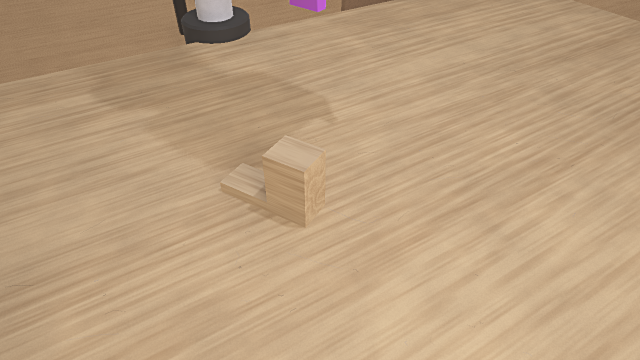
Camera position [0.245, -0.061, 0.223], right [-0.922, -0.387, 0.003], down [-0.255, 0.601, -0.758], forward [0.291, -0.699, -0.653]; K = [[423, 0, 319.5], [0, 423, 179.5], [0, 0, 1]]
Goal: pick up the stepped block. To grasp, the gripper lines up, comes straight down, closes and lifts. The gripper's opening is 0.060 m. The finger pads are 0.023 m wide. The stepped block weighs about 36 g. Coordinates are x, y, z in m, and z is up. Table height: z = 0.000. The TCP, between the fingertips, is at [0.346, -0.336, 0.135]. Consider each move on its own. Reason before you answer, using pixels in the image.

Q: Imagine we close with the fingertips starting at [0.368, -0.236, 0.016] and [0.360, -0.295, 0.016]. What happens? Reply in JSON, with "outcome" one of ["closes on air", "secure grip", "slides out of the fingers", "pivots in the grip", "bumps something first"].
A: Open fingertips: [252, 209] and [300, 163]
Their height above the table: 0.016 m
Way in: clear.
The fingers overlap it by 0.036 m from their tips.
Width at the pads: 0.027 m
Once gripped, the pads press on it head-on.
Weight: about 36 g
Center of mass: [286, 182], 0.006 m horizontally from the middle of where it's gripped
The pads can hold that.
Answer: {"outcome": "secure grip"}

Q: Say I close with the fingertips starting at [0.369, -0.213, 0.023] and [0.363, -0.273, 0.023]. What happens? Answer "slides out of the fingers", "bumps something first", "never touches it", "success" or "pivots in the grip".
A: Open fingertips: [234, 224] and [283, 171]
Their height above the table: 0.023 m
Way in: a finger hits the stepped block at [280, 140].
Answer: bumps something first

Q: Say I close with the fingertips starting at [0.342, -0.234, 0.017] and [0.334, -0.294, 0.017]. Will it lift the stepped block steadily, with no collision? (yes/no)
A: Open fingertips: [285, 220] and [330, 171]
Their height above the table: 0.017 m
Way in: clear.
The fingers overlap it by 0.035 m from their tips.
Width at the pads: 0.027 m
Once gripped, the pads press on it head-on.
Weight: about 36 g
Center of mass: [286, 182], 0.019 m horizontally from the middle of where it's gripped
The pads can hold that.
Answer: yes

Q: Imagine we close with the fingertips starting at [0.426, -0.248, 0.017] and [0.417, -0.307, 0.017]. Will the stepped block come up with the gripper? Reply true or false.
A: Open fingertips: [193, 176] and [244, 137]
Their height above the table: 0.017 m
Way in: clear.
Between the pads: nothing. They close 0.047 m to the side of it.
Answer: false

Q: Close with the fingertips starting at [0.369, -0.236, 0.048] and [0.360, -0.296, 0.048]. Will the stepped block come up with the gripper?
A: Open fingertips: [247, 173] and [298, 128]
Their height above the table: 0.048 m
Way in: clear.
The fingers overlap it by 0.004 m from their tips.
Width at the pads: 0.027 m
Once gripped, the pads press on it head-on.
Weight: about 36 g
Center of mass: [286, 182], 0.004 m horizontally from the middle of where it's gripped
The pads can hold that.
Answer: Yes.
